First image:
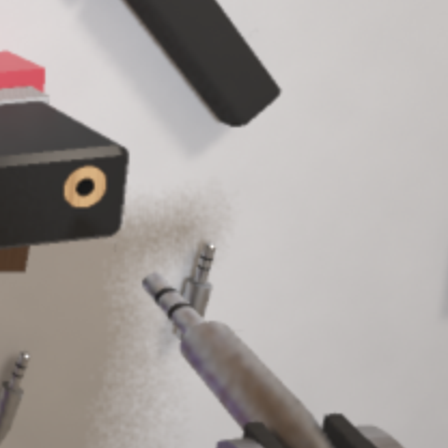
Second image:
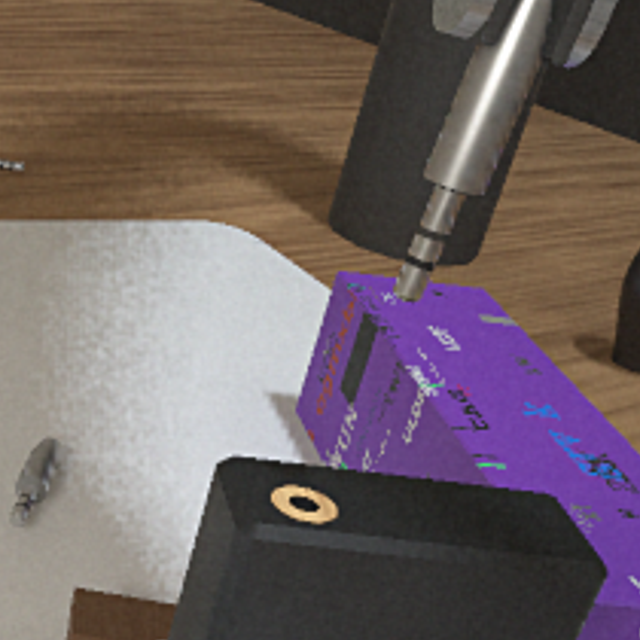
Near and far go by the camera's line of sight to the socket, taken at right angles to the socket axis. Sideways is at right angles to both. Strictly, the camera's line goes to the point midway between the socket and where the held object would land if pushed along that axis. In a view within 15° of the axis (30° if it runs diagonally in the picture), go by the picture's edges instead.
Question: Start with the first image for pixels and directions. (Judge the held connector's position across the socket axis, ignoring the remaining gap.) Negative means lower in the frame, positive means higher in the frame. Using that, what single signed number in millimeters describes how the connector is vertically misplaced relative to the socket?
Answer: -5.6 mm
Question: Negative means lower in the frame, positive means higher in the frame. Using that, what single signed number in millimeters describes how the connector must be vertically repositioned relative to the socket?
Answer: +5.6 mm
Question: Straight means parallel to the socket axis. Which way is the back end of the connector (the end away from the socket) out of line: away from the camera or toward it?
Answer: Toward it
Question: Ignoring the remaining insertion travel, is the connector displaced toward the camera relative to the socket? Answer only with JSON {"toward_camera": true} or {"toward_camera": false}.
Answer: {"toward_camera": true}
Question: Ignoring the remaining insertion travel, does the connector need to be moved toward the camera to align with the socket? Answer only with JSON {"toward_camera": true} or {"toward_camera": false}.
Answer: {"toward_camera": false}
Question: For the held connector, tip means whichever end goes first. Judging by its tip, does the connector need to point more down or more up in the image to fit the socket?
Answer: down
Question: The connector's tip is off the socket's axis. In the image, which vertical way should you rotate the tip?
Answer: Down
